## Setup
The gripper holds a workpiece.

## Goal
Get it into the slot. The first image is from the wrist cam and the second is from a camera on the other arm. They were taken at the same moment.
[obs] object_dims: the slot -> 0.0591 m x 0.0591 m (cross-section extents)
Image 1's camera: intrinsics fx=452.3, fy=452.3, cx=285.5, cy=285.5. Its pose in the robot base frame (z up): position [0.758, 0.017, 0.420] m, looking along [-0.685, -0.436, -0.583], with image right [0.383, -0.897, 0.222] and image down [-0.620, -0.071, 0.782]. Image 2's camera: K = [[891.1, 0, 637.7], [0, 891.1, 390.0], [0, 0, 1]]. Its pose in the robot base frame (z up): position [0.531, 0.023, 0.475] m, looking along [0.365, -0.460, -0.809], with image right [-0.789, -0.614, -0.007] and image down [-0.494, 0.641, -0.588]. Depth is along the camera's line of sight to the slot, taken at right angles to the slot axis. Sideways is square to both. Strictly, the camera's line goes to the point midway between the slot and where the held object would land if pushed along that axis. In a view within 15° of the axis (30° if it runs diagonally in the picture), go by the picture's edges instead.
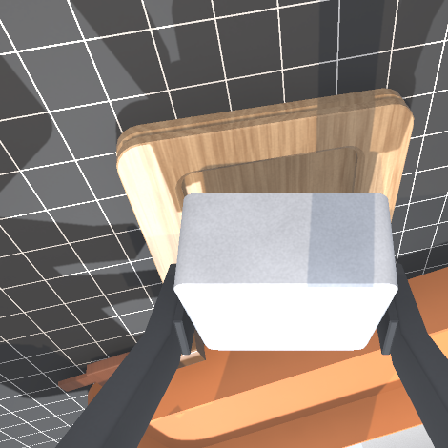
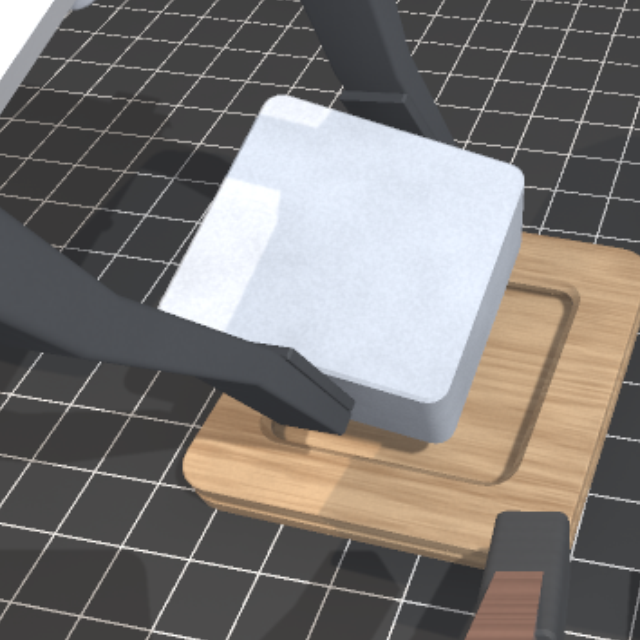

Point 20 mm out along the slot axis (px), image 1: [288, 269]
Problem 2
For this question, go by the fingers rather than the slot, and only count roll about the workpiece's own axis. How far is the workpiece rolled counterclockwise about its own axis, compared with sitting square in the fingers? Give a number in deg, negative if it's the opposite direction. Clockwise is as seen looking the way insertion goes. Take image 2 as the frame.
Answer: 0.0
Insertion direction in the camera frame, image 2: [0.01, 0.59, 0.81]
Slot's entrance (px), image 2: [428, 356]
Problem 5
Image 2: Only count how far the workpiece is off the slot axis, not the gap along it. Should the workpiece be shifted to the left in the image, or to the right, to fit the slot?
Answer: It should be shifted to the right.
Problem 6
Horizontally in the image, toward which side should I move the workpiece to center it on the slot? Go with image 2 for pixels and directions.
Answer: The right.
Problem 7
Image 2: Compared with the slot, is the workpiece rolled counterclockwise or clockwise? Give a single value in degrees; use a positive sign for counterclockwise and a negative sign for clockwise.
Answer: 0.0
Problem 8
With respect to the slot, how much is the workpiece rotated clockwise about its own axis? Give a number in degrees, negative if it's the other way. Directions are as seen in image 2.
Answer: 0.0
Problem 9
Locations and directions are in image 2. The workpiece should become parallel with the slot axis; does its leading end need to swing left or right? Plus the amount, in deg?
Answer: Right, 2.3 degrees
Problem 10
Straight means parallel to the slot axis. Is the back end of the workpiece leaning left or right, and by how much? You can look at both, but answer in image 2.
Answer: Right, 2.3°
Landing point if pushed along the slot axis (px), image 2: [387, 347]
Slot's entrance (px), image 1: [275, 228]
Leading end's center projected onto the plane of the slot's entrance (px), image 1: [275, 207]
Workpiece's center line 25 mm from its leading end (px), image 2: [353, 247]
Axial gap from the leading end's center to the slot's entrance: 17.3 mm
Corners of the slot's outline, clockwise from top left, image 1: [178, 178], [361, 148], [346, 263], [209, 290]
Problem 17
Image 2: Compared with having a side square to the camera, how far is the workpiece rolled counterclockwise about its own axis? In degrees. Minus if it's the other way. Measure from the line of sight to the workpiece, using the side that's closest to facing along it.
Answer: -34.7
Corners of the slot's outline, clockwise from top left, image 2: [364, 251], [577, 288], [504, 482], [260, 431]
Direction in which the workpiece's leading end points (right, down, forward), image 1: [0.00, -0.91, 0.41]
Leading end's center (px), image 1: [285, 242]
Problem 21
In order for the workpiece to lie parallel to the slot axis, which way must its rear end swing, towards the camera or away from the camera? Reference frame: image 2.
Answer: Away
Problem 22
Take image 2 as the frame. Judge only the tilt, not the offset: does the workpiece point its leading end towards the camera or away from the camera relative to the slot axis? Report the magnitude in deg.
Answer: Away, 17.8 degrees
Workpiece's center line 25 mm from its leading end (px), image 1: [285, 314]
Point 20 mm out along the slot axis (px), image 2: [410, 301]
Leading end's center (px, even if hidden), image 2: [369, 300]
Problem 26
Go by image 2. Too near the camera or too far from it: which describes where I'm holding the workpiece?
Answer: Too far from it.
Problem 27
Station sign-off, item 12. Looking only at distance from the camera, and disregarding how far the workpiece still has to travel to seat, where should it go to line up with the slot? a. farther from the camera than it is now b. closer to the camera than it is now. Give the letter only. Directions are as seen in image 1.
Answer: a
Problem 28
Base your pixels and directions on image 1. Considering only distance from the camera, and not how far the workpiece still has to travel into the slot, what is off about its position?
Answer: It is too close to the camera
